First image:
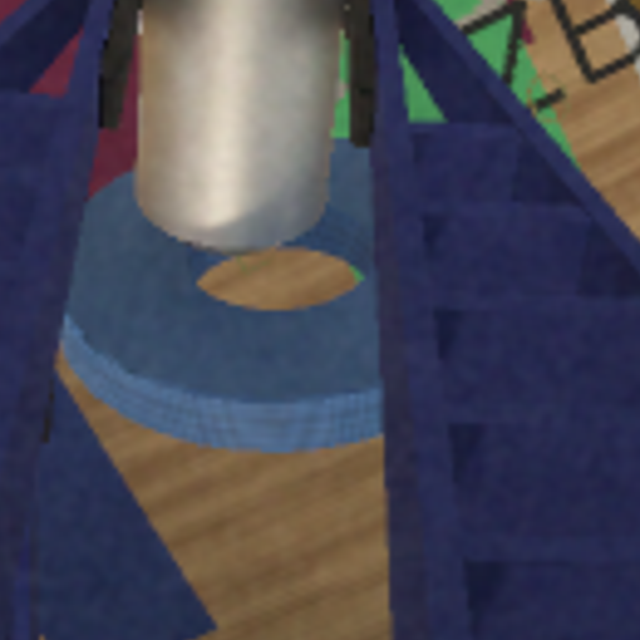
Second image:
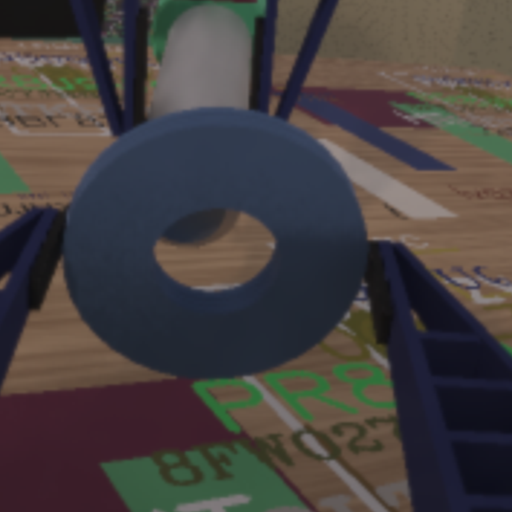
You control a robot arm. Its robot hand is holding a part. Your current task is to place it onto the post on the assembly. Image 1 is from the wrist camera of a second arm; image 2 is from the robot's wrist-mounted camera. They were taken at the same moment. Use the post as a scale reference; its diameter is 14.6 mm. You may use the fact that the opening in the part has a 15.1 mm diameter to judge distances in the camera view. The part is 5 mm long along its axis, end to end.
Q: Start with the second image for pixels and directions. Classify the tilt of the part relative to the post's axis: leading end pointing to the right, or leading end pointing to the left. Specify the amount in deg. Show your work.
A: Leading end at (214, 240)
10 mm back along its center line: (218, 288)
If it were straight, that would be at (209, 287)
The difference has a component of 8.9 px to the right
At about 8.8 px/mm, that's 8.9 / 8.8 = 1.0 mm
Its rear end leans asin(1.0 / 10) = 6° that way, so its leading end points to the left
Final answer: Left, 6°
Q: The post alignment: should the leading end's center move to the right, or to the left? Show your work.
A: Leading end at (214, 240), post at (183, 207)
Gap along the axis ≈ 4.4 mm
Pushed straight on, it lands at (216, 221)
Its miss has a component of 33.9 px to the right
Scale that way ≈ 7.99 px/mm
Offset = 33.9 / 7.99 = 4.2 mm
Final answer: Left
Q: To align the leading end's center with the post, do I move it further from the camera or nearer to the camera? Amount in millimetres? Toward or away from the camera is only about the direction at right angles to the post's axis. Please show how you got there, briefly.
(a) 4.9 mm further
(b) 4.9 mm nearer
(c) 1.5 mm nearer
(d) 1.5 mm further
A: The second image: leading end at (214, 240), post at (183, 207)
The first image: leading end at (279, 252), post at (229, 215)
Let g be the gap along the axis, d the offset away from the second image's camera, and s the offset to the right in the second image
s ≈ 4.2 mm
In the second image it looks 3.4 mm out along the axis: 0.52 g + 0.86 d - 0.03 s = 3.4
In the first image it looks 2.6 mm out along the axis: 0.83 g - 0.56 d - 0.04 s = 2.6
Solving: g = 4.3 mm, d = 1.5 mm
Final answer: c
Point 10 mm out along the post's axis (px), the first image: (222, 317)
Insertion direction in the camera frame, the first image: [0.06, -0.92, -0.40]
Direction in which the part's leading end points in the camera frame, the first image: [-0.04, -0.92, -0.40]
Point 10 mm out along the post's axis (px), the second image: (176, 251)
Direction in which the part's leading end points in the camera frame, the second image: [-0.05, -0.48, 0.88]
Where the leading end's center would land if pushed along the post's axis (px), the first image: (283, 206)
